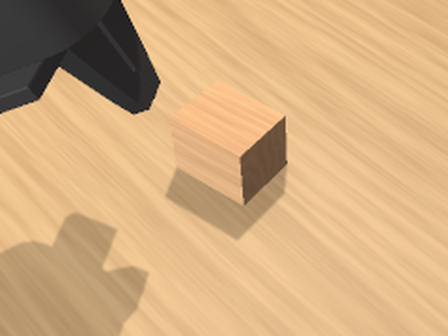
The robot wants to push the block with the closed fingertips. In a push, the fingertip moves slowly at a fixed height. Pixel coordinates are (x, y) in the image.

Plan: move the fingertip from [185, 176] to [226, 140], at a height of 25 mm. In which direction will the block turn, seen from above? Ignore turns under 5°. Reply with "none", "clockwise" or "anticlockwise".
anticlockwise
